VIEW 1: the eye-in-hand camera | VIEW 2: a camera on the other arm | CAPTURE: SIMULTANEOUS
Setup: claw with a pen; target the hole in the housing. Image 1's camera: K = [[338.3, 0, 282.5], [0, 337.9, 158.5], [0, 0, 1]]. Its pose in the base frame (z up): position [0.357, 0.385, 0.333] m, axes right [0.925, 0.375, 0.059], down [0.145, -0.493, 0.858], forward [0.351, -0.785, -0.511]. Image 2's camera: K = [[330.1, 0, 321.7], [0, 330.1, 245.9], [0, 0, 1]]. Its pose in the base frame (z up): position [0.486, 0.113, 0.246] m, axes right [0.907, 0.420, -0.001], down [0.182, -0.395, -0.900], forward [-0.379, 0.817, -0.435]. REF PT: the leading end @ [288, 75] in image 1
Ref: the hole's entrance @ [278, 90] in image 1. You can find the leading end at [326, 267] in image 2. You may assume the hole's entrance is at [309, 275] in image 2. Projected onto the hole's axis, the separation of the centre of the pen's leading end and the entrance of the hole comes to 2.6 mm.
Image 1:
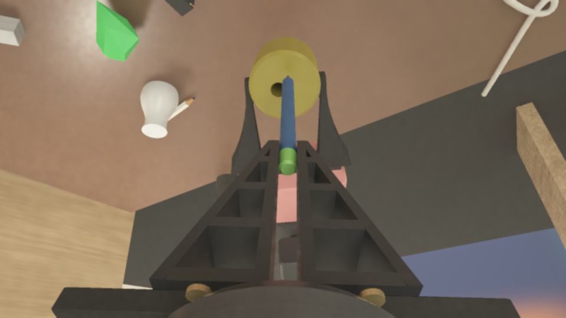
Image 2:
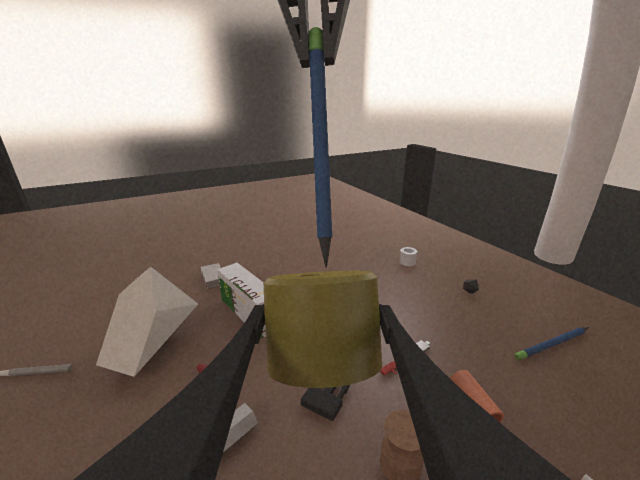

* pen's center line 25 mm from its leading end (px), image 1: [288, 88]
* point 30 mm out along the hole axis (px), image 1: [276, 107]
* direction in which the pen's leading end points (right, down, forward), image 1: [0.01, -0.52, 0.85]
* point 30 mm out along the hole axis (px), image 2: [306, 207]
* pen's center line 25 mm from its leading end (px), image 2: [323, 214]
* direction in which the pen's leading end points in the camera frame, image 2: [0.04, 1.00, -0.04]
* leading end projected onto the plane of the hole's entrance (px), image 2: [326, 272]
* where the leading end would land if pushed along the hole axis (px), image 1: [288, 74]
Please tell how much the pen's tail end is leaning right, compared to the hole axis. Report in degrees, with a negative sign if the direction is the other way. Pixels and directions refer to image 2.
0.6
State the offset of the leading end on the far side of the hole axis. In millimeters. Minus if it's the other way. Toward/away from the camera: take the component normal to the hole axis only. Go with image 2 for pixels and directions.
10.5
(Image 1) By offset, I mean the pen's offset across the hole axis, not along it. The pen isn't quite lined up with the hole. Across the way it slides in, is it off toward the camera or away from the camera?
toward
